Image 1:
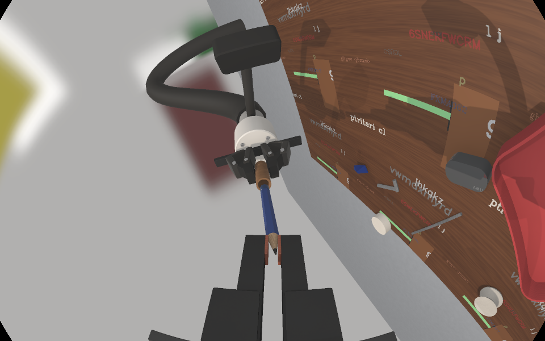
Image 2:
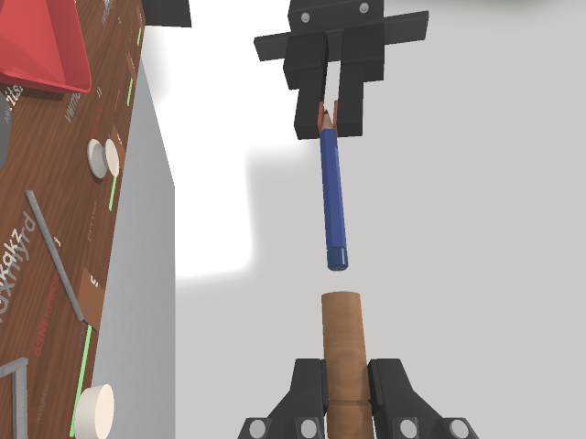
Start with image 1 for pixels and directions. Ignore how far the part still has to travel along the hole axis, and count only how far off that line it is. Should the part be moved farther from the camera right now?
Yes
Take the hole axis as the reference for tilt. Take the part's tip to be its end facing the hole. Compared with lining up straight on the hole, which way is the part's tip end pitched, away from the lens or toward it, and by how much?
Away from the lens, 3°
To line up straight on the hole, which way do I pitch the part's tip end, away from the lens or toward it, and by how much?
Toward the lens, 3°
